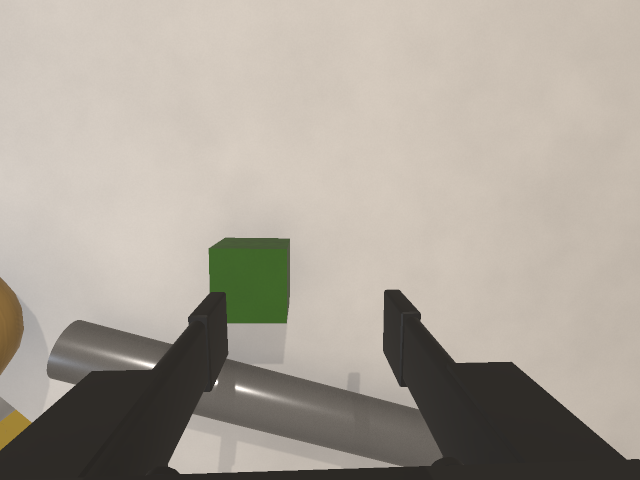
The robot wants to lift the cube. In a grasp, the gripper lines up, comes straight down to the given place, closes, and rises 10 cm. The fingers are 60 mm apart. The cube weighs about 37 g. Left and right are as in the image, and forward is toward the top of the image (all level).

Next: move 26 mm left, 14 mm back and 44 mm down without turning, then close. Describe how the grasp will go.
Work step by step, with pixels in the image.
Open fingertips: (193, 320) and (313, 318)
Their height above the table: 17 mm
Way in: clear.
The fingers overlap it by 18 mm from their tips.
Width at the pads: 34 mm
Once gripped, the pads press on it head-on.
Weight: about 37 g
Center of mass: (253, 277), 16 mm horizontally from the middle of where it's gripped
The pads can hold that.
Answer: It's held firmly, and lifts cleanly.

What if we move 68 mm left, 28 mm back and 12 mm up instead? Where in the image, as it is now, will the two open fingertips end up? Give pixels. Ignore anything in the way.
(30, 416) and (201, 411)

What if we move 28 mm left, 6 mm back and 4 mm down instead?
(158, 336) and (311, 333)
